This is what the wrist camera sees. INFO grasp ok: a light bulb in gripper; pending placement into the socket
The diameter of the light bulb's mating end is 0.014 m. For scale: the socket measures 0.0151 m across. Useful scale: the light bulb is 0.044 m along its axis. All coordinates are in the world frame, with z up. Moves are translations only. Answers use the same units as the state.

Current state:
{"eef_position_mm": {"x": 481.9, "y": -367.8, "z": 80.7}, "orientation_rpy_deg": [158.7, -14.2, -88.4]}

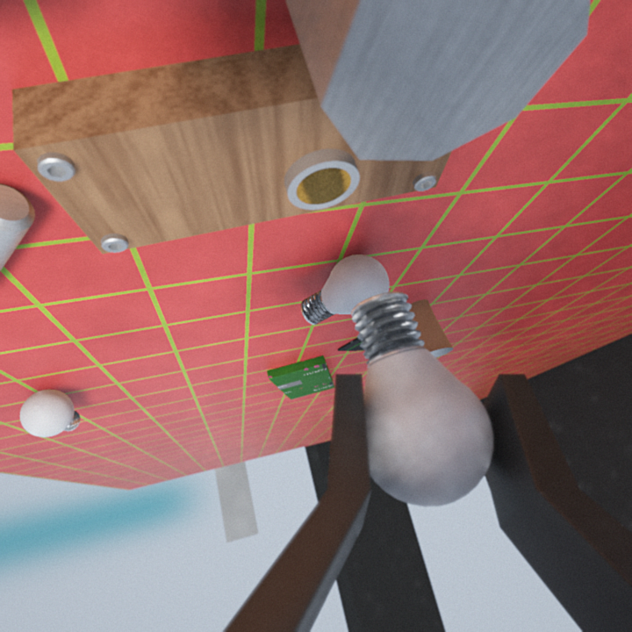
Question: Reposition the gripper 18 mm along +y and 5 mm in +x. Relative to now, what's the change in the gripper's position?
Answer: {"x": 5.0, "y": 18.0, "z": 0.0}
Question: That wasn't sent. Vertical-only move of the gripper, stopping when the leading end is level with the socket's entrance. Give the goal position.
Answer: {"x": 481.9, "y": -367.8, "z": 44.3}
